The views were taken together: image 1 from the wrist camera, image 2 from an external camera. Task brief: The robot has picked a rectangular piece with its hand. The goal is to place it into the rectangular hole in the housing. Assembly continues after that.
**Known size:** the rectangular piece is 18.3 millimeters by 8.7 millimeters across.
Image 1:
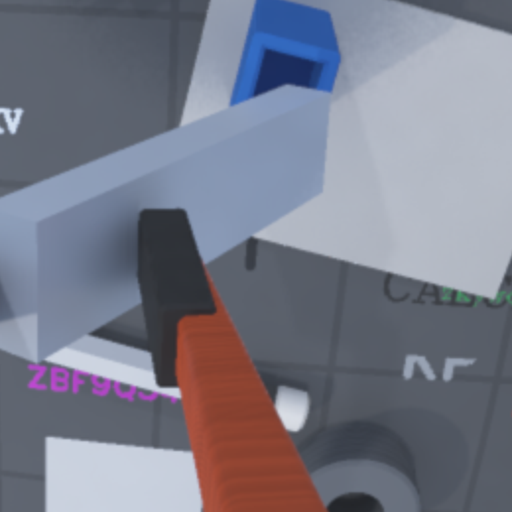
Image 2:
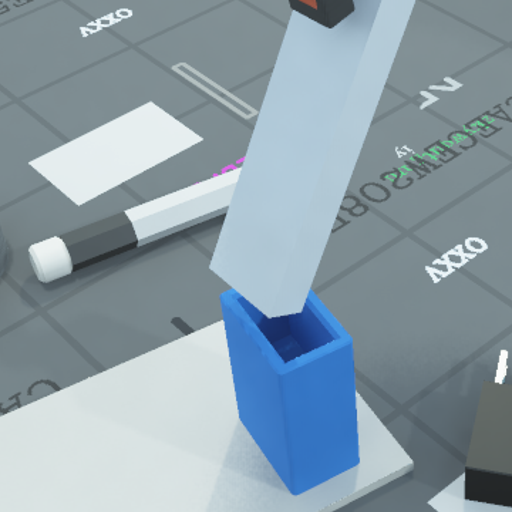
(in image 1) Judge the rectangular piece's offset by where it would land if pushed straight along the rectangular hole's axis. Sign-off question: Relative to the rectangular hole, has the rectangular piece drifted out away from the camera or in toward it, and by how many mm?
Out away from the camera, 2.9 mm
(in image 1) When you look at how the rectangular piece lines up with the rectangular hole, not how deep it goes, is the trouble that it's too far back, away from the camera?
Yes
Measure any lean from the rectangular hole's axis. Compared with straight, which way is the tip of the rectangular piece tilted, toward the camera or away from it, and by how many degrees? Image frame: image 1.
Away from the camera, 5°
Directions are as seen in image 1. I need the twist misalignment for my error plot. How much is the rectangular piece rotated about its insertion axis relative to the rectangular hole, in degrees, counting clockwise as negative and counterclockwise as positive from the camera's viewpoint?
12°
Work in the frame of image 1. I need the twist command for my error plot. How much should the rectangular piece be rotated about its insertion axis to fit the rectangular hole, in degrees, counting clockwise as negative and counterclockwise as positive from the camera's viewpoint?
-12°
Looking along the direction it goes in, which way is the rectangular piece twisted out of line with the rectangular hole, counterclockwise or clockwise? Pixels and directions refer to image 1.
It's twisted 12° counterclockwise out of line.
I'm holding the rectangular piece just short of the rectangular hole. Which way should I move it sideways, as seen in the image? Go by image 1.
Left.
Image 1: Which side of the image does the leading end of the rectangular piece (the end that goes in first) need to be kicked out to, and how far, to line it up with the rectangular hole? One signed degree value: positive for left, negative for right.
27°
